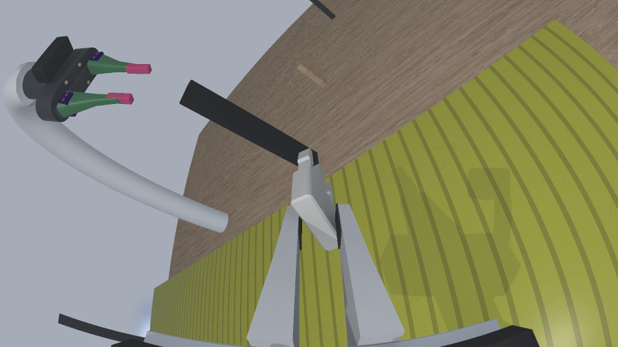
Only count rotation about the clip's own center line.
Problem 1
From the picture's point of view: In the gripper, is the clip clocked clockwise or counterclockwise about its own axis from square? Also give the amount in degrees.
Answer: Counterclockwise, 26°
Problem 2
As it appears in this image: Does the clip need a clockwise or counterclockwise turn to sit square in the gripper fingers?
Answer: Clockwise
